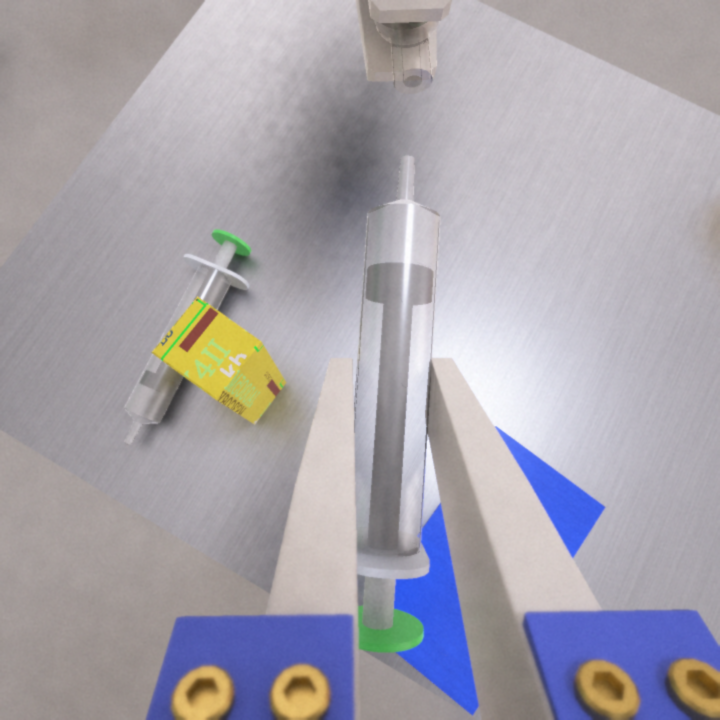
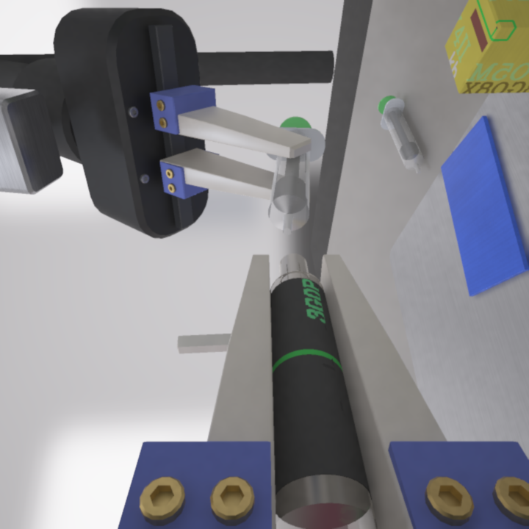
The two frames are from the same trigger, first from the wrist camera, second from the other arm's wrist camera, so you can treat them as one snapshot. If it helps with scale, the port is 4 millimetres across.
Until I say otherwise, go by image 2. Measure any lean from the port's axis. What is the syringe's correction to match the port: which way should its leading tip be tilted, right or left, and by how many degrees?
Right, 6 degrees

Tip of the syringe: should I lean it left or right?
Right.
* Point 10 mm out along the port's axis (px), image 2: (291, 250)
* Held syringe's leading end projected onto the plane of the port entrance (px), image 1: (401, 79)
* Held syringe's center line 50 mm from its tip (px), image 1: (392, 397)
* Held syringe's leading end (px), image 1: (407, 158)

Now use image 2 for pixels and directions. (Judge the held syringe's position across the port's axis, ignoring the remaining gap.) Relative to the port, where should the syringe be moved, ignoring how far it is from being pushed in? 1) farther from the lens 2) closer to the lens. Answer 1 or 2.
1

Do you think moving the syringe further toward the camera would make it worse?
Yes

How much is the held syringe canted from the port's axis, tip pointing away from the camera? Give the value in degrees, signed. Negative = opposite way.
6

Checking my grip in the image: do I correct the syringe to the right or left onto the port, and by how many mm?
Right, 0.7 mm
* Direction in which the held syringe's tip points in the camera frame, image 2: [-0.09, 0.61, -0.79]
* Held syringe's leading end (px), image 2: (287, 231)
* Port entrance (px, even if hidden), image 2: (293, 265)
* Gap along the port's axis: 18.4 mm
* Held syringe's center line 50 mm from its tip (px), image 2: (292, 170)
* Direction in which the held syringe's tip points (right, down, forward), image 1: [0.07, -1.00, 0.07]
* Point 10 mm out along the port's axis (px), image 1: (416, 124)
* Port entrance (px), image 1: (412, 81)
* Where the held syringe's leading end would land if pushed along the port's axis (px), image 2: (290, 258)
